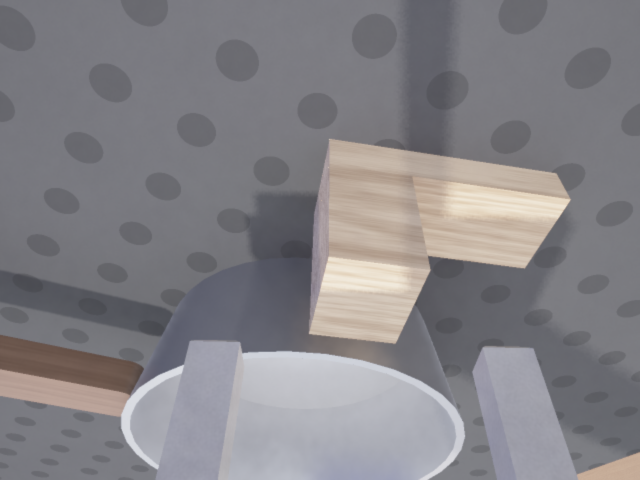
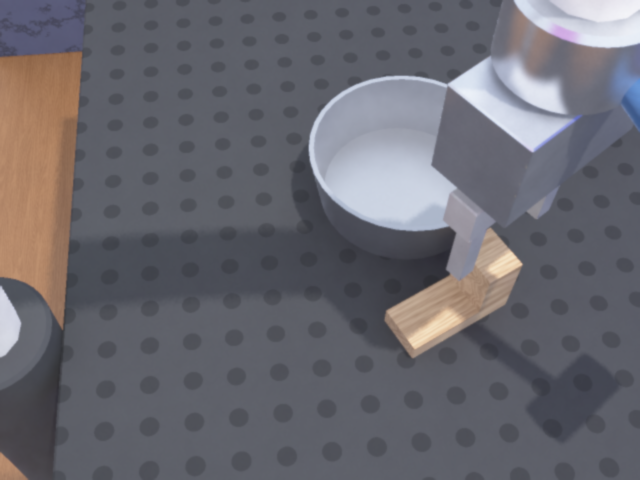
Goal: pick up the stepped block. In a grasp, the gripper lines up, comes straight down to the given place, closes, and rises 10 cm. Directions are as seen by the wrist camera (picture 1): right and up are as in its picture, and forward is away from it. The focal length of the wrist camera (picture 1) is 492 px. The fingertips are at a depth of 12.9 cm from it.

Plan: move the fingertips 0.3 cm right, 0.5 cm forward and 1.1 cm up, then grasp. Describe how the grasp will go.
The fingers miss it, and close on air.

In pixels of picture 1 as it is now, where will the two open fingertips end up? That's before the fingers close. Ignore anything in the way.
(255, 306) and (480, 311)

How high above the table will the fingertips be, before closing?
6.2 cm

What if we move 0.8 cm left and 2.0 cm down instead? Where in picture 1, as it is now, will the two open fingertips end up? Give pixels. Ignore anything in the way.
(213, 428) and (446, 433)

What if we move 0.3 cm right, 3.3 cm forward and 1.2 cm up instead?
(266, 293) and (452, 296)

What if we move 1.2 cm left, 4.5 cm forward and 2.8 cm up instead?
(228, 242) and (401, 245)

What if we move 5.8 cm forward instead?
(266, 316) and (427, 319)
